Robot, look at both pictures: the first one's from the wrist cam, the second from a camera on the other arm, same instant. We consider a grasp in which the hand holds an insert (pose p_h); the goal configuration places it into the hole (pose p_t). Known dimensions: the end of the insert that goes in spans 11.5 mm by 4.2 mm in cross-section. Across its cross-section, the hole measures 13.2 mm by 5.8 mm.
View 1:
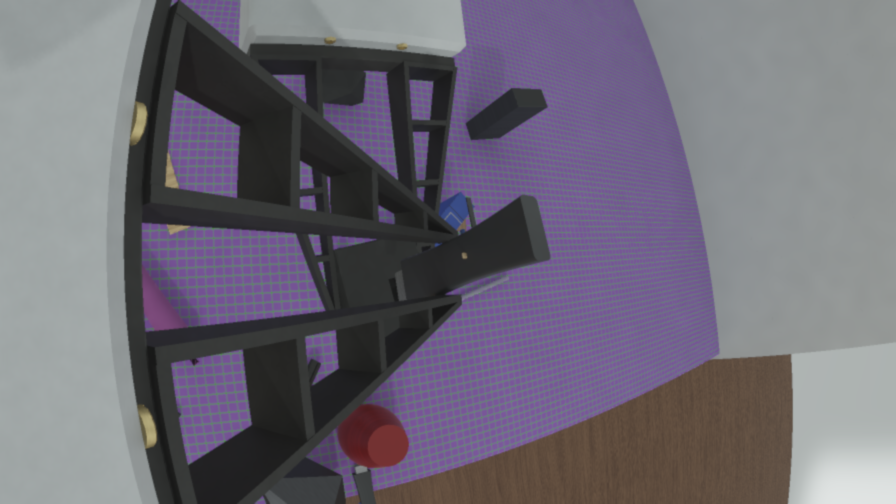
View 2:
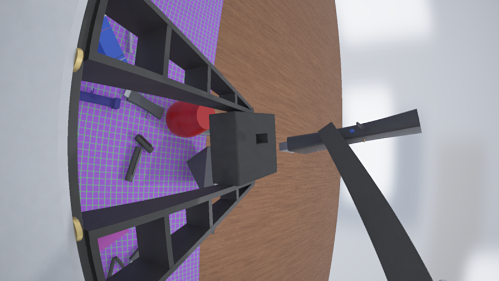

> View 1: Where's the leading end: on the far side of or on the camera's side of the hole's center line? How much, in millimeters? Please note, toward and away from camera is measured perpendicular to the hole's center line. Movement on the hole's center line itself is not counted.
Camera's side, 5.6 mm
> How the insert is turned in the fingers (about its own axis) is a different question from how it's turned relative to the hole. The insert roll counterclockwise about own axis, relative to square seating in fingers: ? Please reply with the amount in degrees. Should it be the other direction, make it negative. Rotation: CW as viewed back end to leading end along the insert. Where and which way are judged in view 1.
-2
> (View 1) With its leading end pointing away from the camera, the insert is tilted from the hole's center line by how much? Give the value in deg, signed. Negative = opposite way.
-8
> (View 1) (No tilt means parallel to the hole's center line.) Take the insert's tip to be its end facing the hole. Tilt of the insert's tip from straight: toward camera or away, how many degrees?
Toward, 8°
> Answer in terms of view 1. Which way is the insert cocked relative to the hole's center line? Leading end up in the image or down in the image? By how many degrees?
Down, 8 degrees
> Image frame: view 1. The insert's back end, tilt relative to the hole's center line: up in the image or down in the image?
Up
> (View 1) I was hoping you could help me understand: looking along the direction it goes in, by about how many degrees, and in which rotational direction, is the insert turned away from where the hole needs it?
12° clockwise
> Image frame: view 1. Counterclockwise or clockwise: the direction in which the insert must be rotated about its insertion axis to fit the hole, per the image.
counterclockwise
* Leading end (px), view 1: (401, 287)
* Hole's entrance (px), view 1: (398, 292)
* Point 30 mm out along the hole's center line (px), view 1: (432, 287)
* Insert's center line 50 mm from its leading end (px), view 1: (488, 248)
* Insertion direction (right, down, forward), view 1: [-0.52, 0.14, 0.84]
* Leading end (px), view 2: (285, 148)
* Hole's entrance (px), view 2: (262, 138)
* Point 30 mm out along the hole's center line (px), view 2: (311, 137)
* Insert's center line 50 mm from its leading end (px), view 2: (377, 130)
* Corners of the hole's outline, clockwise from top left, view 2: (255, 133), (267, 133), (267, 142), (256, 144)
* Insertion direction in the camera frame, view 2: [-0.83, 0.02, 0.55]
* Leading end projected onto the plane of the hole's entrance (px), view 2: (260, 148)
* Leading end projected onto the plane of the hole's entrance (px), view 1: (385, 290)
